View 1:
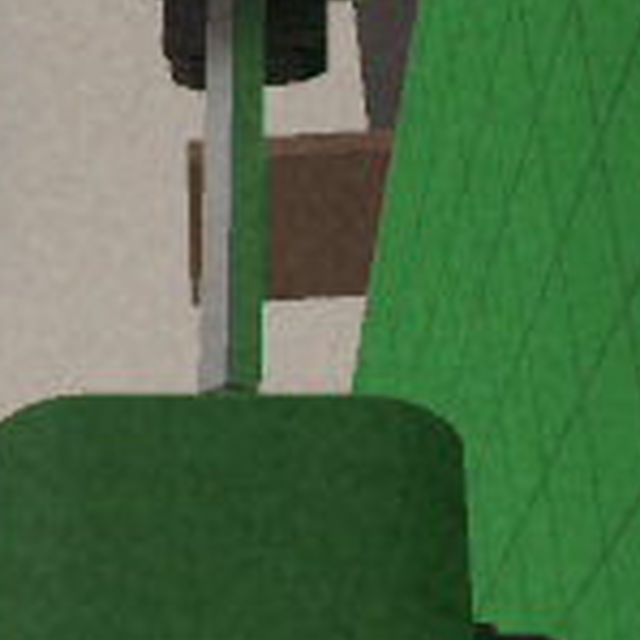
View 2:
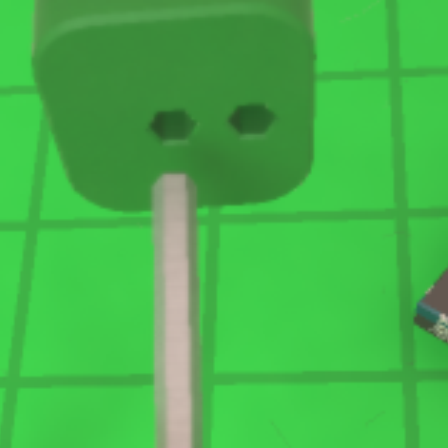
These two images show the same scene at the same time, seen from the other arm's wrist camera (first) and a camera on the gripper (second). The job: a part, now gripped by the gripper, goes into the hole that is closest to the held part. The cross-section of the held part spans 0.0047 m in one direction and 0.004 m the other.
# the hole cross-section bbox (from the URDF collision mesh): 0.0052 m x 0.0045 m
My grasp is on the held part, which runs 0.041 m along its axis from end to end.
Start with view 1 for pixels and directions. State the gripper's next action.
Twist the part 6 degrees counterclockwise, as seen from its rear end. Then slide it straight in.
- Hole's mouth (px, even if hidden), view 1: (227, 497)
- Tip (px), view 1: (229, 405)
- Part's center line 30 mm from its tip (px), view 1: (235, 52)
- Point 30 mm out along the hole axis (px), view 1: (227, 127)
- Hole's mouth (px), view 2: (172, 128)
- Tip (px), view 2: (174, 183)
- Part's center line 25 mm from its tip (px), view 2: (178, 397)
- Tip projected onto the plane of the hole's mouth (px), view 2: (174, 128)
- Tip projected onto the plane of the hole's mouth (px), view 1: (229, 498)
